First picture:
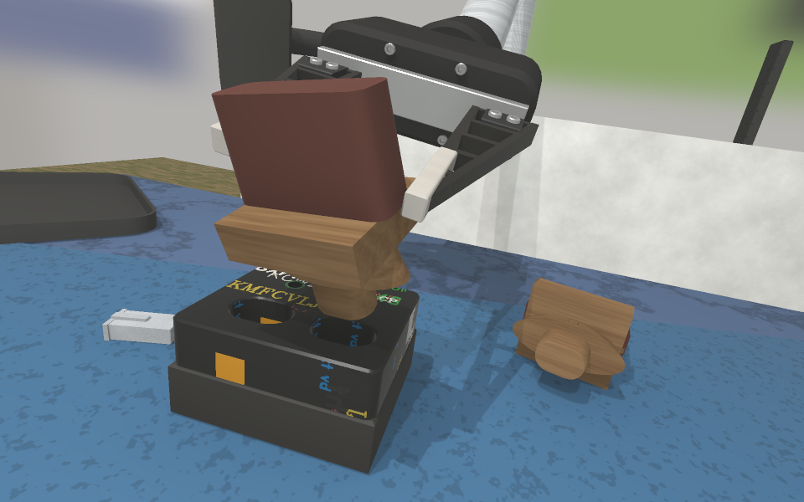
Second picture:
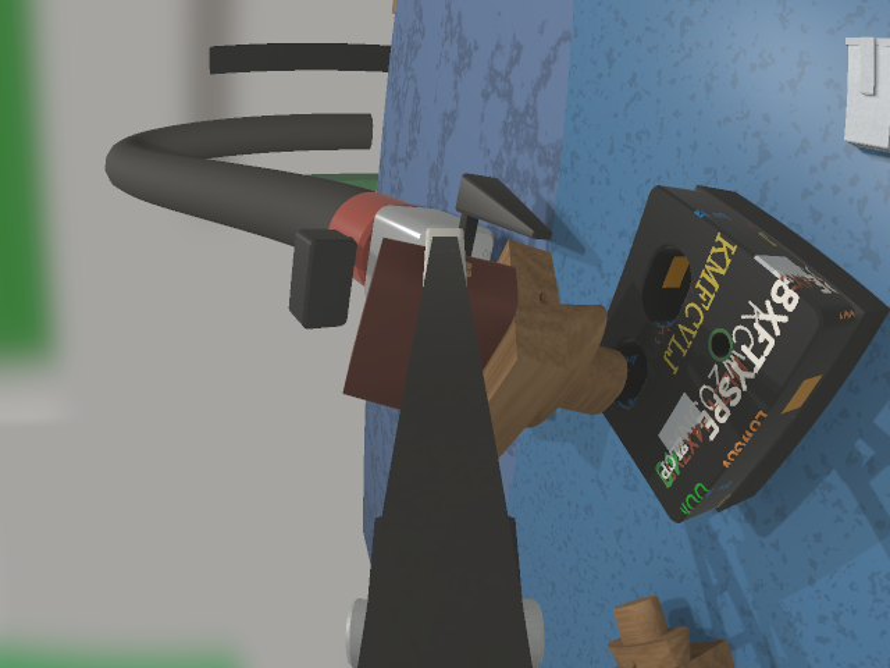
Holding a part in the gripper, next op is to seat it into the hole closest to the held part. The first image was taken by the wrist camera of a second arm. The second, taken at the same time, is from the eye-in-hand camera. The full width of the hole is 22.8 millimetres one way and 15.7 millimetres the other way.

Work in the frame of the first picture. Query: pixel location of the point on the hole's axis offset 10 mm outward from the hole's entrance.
(346, 303)
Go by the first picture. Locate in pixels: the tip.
(347, 304)
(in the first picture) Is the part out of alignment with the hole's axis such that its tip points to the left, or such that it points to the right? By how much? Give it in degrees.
Right, 15°
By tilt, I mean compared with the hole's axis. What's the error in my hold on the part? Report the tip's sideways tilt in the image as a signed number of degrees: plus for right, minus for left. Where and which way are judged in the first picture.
15°
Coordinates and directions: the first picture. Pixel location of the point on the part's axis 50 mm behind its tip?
(314, 165)
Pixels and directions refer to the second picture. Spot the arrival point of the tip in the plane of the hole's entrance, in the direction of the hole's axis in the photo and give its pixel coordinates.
(629, 380)
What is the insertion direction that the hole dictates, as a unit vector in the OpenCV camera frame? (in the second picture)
[0.95, -0.07, 0.30]
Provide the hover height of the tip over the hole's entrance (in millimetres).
8.5 mm
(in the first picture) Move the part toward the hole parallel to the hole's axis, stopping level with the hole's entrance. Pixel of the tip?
(345, 325)
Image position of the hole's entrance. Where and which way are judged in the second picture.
(624, 374)
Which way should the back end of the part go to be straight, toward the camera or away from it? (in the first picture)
Away from the camera, by 12°.
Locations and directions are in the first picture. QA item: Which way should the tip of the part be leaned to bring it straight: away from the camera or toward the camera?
The tip should be leaned 12° toward the camera.
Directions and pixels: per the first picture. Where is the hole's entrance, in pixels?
(343, 329)
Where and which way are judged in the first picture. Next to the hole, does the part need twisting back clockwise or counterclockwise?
counterclockwise
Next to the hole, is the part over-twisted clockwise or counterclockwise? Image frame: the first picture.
clockwise
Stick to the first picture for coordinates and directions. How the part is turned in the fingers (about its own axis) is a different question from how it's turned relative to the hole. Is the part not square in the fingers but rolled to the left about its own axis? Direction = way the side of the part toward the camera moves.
Yes
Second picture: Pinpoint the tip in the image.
(607, 383)
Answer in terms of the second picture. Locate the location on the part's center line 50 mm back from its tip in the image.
(440, 342)
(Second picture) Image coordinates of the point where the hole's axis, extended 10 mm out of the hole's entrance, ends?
(598, 379)
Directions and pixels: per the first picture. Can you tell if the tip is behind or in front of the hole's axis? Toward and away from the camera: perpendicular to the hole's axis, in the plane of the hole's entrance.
Behind
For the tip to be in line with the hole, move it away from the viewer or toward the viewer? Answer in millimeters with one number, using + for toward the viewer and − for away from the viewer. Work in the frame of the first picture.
2.7
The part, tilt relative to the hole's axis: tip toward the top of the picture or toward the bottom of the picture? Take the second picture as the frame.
Down
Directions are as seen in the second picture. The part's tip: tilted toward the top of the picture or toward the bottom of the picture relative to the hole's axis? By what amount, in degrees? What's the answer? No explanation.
Down, 19°
